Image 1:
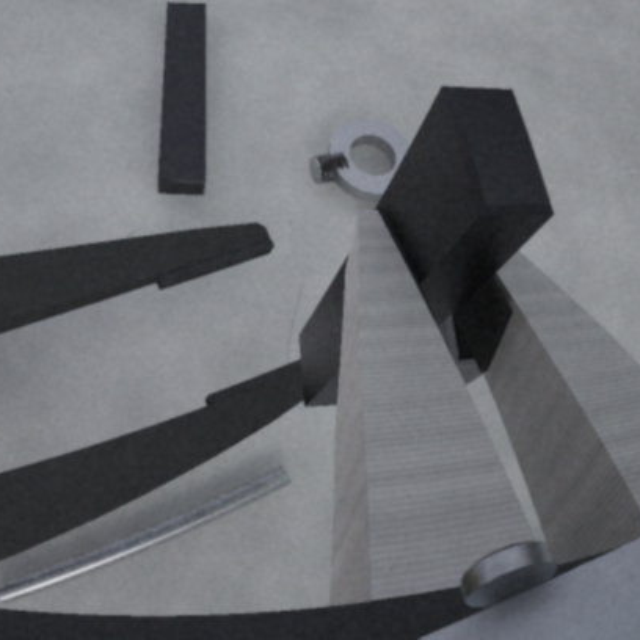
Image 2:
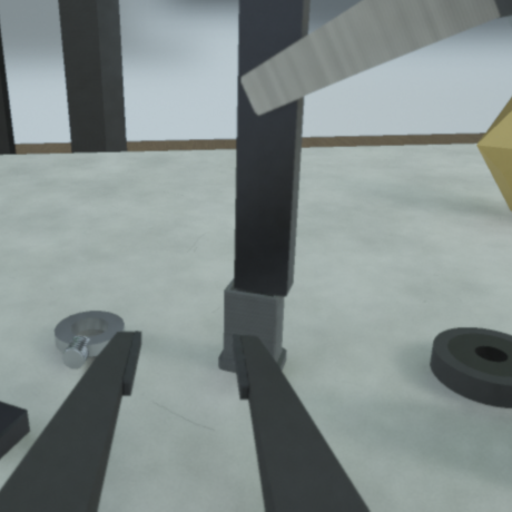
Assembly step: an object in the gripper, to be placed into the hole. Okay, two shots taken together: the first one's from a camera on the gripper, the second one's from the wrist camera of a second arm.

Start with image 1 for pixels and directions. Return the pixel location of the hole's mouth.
(472, 326)

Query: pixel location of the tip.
(321, 370)

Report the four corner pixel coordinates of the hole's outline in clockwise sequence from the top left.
(448, 297), (484, 294), (496, 356), (459, 360)

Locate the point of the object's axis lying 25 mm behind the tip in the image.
(353, 333)

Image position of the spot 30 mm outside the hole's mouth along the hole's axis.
(524, 282)

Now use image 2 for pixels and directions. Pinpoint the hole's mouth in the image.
(254, 286)

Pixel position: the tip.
(263, 288)

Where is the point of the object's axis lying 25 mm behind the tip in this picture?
(266, 206)

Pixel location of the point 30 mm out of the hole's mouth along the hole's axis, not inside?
(256, 214)

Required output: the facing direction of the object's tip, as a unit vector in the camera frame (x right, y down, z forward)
[0.01, 0.94, 0.34]

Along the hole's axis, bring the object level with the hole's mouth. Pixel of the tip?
(261, 359)

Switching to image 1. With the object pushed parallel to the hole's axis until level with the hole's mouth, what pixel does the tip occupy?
(298, 397)

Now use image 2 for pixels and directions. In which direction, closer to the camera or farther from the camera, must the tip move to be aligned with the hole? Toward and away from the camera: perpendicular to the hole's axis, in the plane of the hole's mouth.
Farther

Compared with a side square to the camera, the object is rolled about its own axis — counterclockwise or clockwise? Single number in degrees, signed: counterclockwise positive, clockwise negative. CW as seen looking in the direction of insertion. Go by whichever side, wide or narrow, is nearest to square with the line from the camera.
-13

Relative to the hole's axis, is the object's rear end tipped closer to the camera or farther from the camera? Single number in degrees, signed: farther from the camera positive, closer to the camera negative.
0

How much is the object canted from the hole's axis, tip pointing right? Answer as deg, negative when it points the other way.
0
